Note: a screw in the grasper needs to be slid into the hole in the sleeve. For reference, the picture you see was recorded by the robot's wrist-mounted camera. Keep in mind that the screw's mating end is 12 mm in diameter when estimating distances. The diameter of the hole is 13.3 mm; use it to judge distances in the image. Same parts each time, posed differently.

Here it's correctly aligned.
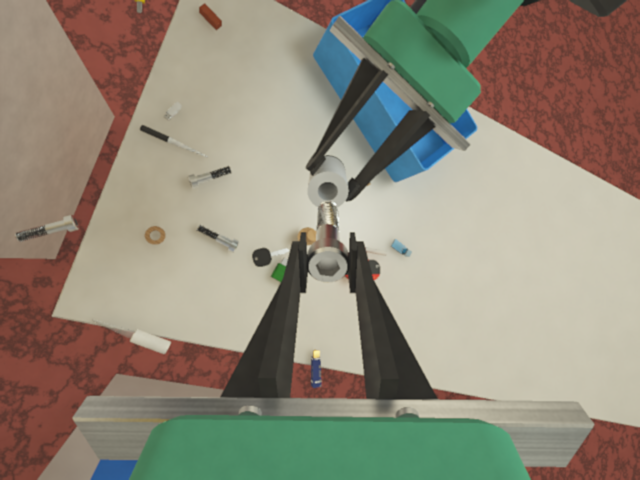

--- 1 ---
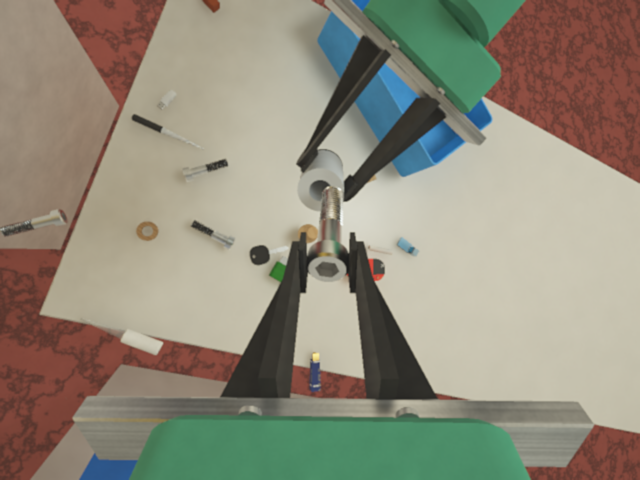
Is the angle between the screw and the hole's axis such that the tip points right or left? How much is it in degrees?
right, 1°
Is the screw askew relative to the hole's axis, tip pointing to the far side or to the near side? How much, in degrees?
near side, 10°
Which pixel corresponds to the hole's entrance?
(320, 190)
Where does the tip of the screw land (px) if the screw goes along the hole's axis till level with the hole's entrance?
(332, 191)

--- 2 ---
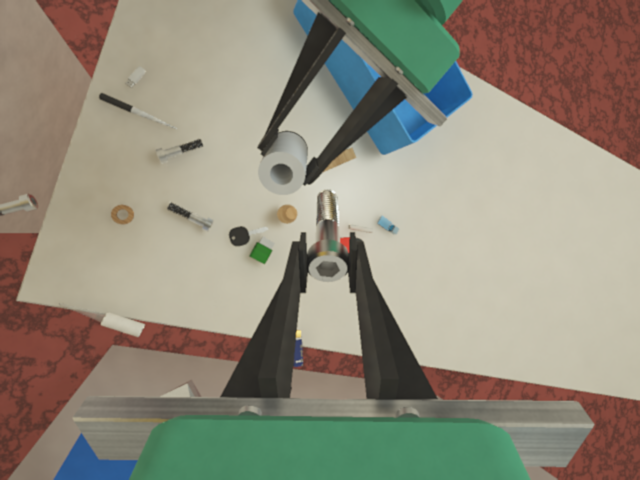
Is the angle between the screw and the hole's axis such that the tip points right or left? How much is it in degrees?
left, 1°
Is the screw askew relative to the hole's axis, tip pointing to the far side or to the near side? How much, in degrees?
near side, 4°
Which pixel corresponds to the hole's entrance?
(281, 174)
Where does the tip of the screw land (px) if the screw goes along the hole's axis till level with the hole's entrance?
(327, 190)

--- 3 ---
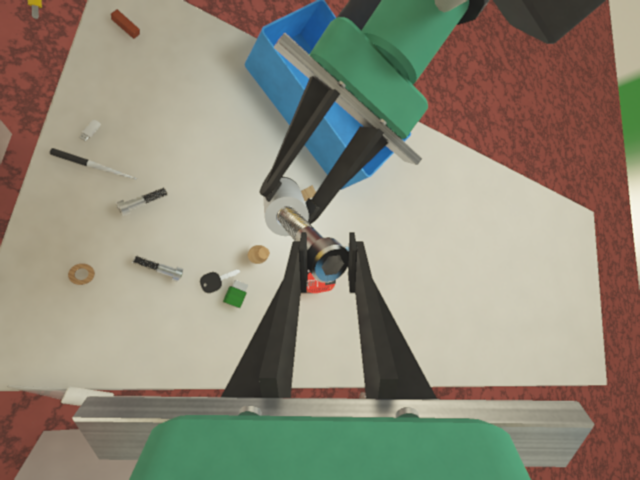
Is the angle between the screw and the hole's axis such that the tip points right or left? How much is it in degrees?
left, 15°
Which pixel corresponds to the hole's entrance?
(286, 217)
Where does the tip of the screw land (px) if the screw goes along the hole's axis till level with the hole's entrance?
(284, 206)

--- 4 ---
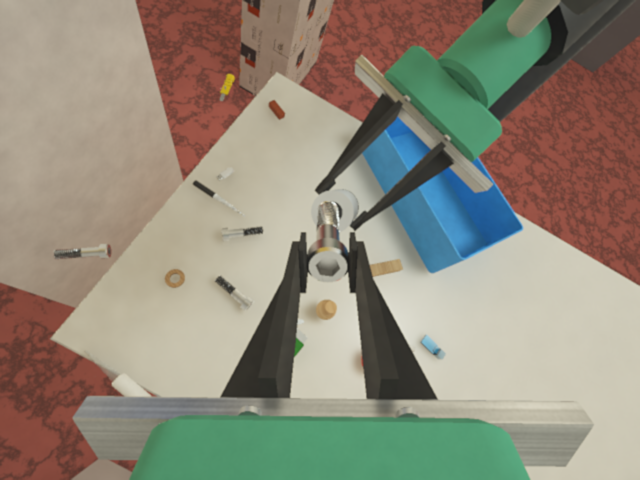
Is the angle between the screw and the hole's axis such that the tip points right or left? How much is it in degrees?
left, 10°
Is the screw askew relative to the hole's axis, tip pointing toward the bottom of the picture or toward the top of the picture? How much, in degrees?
up, 20°
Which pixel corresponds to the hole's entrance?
(332, 212)
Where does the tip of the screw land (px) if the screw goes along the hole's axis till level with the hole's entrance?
(331, 207)

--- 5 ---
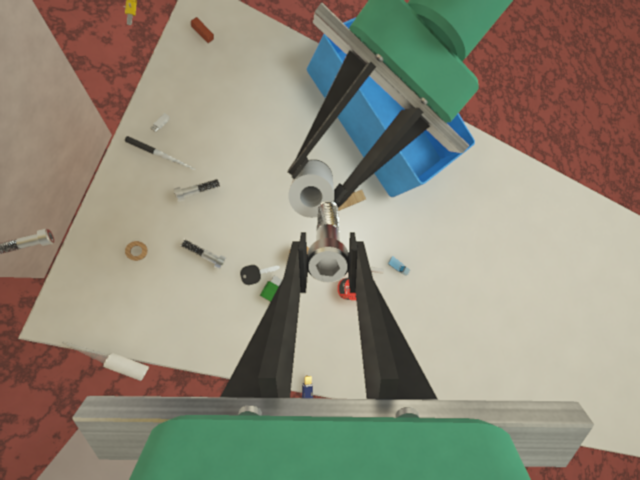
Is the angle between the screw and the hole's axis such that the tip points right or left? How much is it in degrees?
0°
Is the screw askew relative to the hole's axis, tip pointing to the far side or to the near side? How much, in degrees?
near side, 4°
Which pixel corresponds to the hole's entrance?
(311, 196)
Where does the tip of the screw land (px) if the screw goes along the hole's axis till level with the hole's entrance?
(327, 206)

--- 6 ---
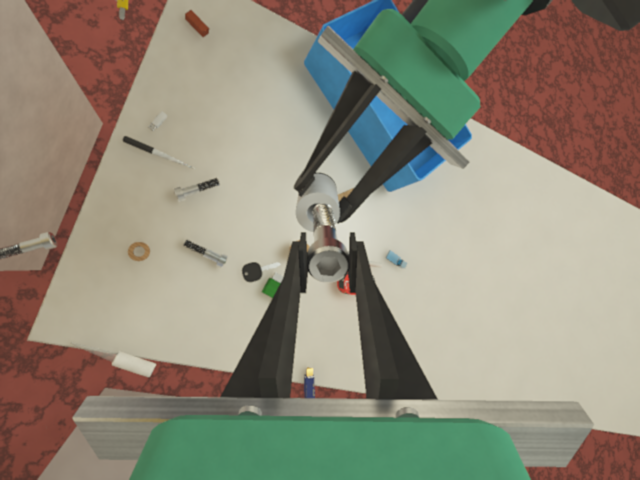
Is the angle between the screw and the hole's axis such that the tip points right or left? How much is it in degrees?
left, 2°
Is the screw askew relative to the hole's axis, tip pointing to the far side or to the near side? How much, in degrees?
far side, 1°
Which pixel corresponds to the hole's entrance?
(317, 213)
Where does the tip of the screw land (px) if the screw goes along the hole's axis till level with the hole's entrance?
(322, 207)

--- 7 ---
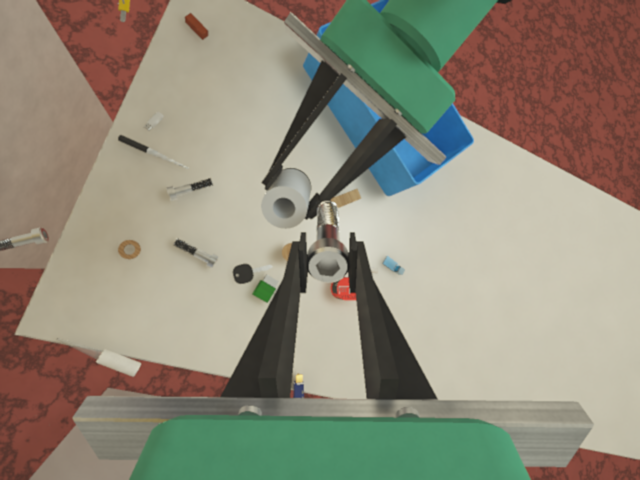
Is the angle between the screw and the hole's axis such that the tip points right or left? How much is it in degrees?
left, 2°
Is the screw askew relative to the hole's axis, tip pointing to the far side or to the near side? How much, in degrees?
near side, 2°
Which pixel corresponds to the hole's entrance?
(284, 208)
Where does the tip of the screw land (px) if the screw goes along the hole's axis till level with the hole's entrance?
(327, 209)
